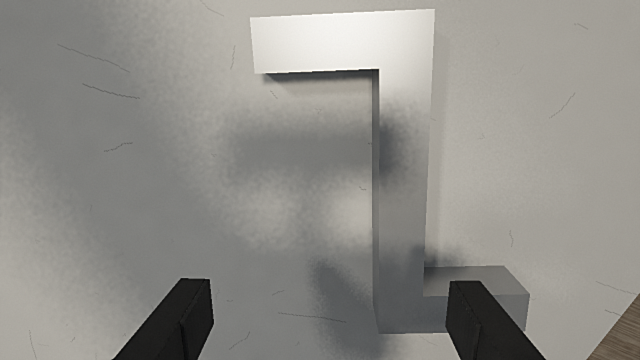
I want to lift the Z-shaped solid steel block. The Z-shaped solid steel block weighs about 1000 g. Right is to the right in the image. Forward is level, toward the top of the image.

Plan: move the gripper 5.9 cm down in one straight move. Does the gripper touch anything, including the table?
Yes

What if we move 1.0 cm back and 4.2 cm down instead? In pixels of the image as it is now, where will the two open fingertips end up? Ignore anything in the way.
[243, 263] and [414, 264]

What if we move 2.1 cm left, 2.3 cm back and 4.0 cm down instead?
[198, 292] and [365, 294]
